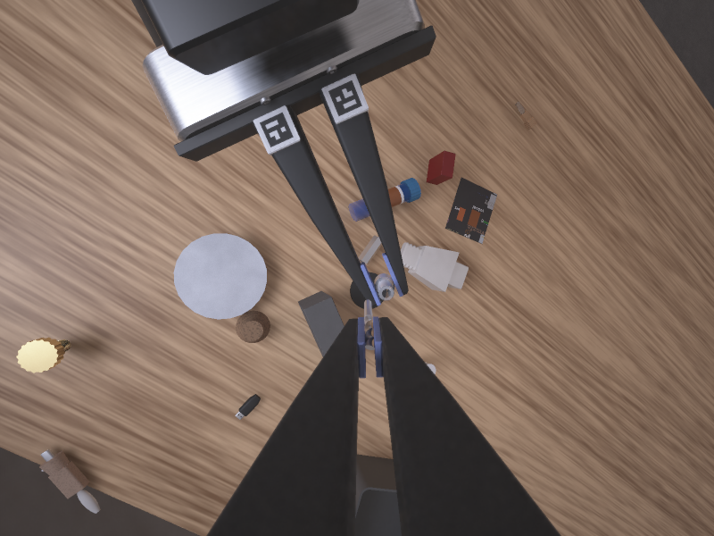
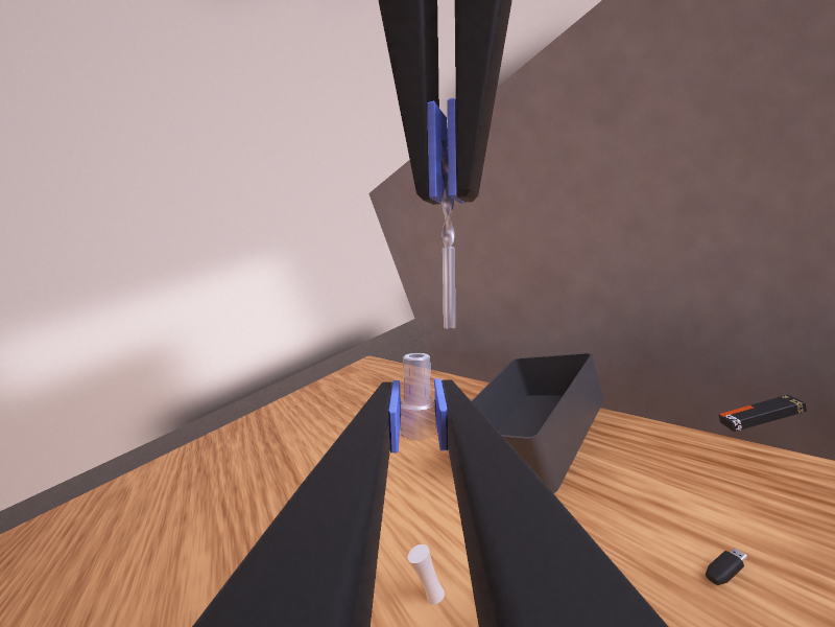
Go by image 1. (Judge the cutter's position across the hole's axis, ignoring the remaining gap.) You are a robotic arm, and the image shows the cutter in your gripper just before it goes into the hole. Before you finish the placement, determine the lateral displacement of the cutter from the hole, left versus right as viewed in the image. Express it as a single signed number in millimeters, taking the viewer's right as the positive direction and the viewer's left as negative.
-9.7 mm

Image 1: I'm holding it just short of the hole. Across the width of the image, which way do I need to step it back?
To the right.

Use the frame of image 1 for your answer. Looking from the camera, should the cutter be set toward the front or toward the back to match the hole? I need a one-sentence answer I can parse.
It should be set toward the front.

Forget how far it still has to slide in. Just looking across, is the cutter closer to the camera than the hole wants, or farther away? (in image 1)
farther away

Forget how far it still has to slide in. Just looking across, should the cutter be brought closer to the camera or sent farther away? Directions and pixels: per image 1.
closer
